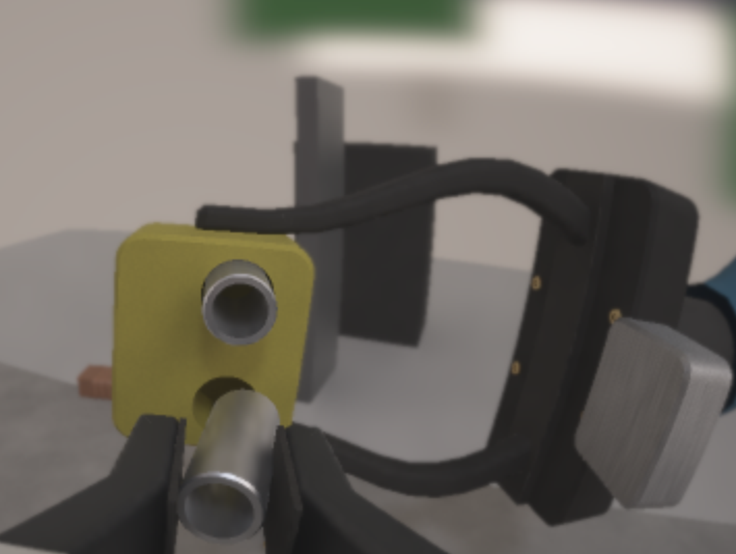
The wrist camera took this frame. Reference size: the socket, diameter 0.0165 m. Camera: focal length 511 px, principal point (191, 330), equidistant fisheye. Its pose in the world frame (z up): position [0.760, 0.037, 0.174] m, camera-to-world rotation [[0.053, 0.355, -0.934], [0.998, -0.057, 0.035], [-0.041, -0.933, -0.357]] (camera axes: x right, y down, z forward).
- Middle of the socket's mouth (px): (226, 407)
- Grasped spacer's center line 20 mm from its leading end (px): (230, 472)
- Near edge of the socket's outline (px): (223, 376)
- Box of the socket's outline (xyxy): [192, 376, 260, 436]
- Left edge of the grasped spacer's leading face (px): (210, 420)
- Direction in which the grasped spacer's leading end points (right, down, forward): [0.22, -0.31, 0.93]
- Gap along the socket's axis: 13.2 mm
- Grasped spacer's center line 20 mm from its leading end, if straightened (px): (249, 473)
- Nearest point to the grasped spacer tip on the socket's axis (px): (226, 434)
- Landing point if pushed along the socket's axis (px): (242, 394)
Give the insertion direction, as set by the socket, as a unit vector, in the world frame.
[-0.99, 0.10, -0.05]
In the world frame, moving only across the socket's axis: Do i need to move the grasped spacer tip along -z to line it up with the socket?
Yes
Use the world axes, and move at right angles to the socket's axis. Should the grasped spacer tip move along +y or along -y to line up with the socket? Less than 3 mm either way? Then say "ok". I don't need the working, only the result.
-y
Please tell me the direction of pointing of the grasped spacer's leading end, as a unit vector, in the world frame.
[-0.96, 0.27, -0.05]
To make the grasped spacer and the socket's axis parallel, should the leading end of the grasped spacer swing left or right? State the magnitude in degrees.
10 degrees left
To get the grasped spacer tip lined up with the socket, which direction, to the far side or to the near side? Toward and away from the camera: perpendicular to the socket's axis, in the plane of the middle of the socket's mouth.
Far side
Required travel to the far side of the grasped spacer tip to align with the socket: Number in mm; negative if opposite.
3.1
